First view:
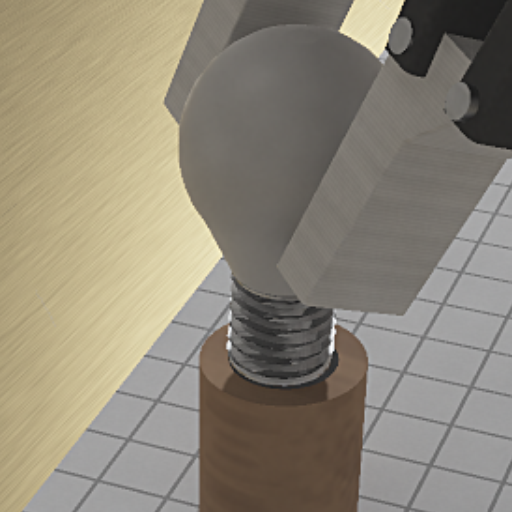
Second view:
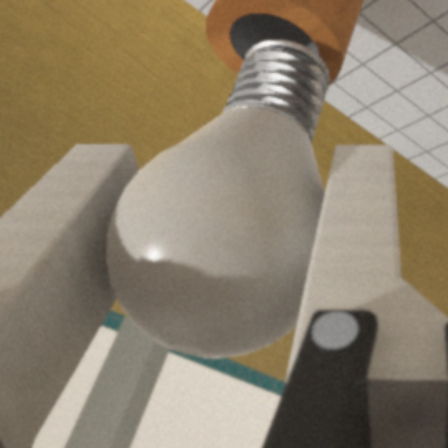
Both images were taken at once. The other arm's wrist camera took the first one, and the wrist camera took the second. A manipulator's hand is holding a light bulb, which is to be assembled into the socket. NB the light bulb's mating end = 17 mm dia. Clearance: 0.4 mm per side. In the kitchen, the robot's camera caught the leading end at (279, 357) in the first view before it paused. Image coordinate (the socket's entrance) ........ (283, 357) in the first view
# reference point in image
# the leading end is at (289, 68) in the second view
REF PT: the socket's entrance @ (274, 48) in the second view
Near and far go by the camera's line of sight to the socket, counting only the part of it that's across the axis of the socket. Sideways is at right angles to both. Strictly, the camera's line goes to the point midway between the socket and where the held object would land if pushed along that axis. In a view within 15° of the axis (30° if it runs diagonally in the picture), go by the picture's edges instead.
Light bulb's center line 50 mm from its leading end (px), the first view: (299, 64)
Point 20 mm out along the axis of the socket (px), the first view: (287, 249)
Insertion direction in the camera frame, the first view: [0.02, 0.77, 0.63]
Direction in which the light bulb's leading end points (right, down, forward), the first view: [-0.01, 0.76, 0.65]
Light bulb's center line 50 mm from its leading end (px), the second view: (199, 320)
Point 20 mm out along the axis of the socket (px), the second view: (239, 128)
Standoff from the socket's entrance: 2.8 mm
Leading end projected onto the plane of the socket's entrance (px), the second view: (293, 58)
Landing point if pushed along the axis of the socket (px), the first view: (279, 372)
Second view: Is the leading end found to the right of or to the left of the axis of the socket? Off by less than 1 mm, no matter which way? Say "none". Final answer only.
Right
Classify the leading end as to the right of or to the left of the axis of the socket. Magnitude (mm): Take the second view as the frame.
Right, 4.1 mm
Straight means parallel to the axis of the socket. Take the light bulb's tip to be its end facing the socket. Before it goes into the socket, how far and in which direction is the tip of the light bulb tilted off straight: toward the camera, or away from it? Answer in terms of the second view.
2° away from the camera
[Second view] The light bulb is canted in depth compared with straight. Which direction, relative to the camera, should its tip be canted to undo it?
Toward the camera
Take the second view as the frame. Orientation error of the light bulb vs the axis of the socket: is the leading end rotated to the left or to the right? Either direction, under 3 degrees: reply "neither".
neither
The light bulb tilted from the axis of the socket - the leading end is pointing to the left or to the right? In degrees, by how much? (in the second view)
Left, 1 degree
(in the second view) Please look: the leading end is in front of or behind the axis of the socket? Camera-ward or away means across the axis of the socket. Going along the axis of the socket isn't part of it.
Behind
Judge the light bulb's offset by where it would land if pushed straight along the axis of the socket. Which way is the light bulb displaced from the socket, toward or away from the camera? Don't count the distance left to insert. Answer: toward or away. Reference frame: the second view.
away
